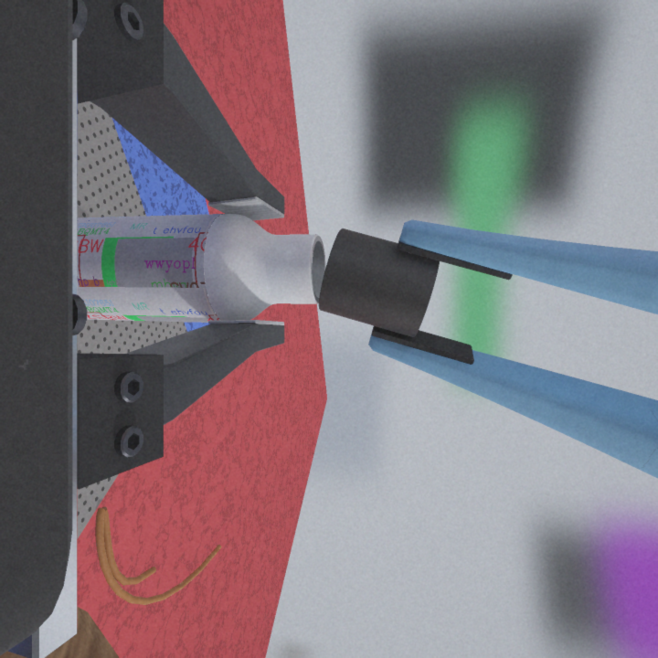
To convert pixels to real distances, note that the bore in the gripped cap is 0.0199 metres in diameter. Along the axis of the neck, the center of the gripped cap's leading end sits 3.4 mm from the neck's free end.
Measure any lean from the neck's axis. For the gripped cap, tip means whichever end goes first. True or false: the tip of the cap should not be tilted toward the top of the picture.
True

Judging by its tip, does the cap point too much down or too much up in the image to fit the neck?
up

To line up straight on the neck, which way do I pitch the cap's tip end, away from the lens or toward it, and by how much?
Away from the lens, 4°

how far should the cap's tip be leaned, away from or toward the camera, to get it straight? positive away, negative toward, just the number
+4°
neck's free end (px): (318, 269)
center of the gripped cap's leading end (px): (330, 269)
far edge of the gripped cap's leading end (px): (336, 269)
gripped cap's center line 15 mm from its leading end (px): (383, 284)
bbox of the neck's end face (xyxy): [310, 234, 326, 303]
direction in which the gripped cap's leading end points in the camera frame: [-0.96, -0.28, 0.09]
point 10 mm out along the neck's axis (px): (354, 269)
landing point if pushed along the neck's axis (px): (319, 269)
